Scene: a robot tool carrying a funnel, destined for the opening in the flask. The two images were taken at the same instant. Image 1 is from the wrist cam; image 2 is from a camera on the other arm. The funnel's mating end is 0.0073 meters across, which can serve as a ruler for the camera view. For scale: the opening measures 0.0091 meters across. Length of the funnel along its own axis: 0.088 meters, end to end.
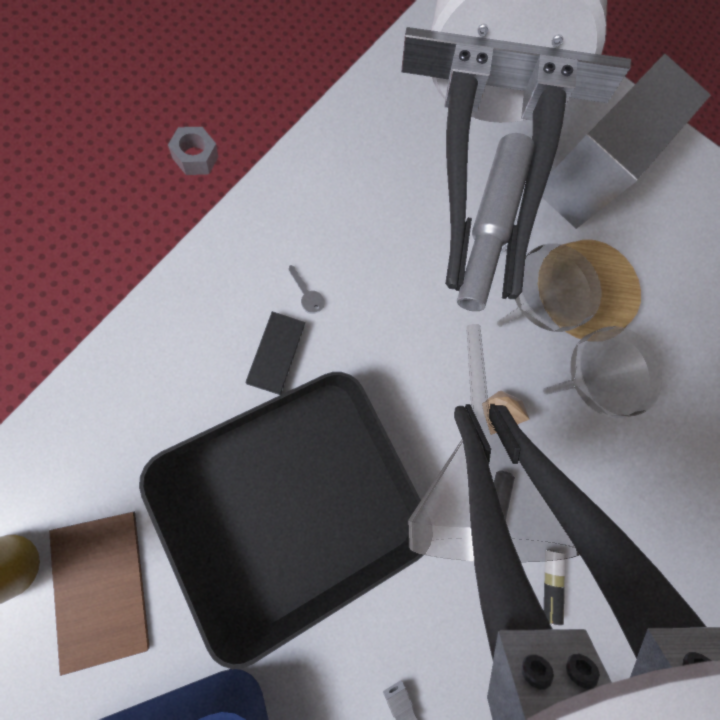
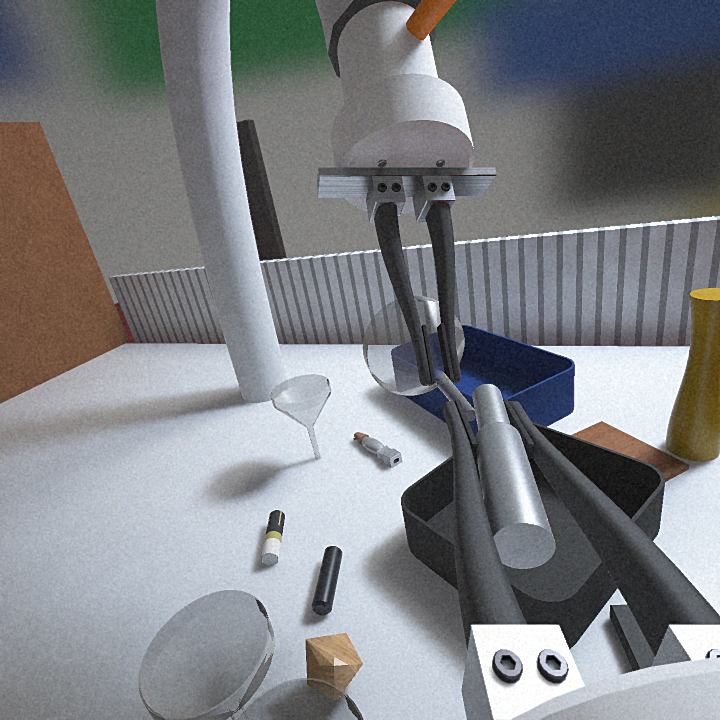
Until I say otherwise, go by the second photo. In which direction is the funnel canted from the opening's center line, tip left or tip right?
right
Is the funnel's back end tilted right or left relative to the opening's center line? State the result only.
left
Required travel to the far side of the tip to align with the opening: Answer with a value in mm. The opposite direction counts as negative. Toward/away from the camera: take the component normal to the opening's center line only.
-10.4
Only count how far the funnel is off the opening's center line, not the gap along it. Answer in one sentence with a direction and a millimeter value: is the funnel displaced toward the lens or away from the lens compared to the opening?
It is displaced 10.4 mm away from the lens.
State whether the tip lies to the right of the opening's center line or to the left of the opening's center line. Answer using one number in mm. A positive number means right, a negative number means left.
-8.2
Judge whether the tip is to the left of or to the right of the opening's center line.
left
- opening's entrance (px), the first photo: [470, 305]
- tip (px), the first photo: [473, 326]
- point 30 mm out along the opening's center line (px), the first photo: [450, 373]
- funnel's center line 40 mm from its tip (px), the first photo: [481, 419]
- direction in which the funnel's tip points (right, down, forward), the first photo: [-0.01, -0.97, 0.26]
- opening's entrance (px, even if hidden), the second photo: [486, 395]
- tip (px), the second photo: [470, 415]
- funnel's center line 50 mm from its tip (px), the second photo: [432, 369]
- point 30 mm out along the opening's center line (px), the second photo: [479, 365]
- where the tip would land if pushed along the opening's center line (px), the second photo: [471, 419]
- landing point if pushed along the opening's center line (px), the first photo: [475, 319]
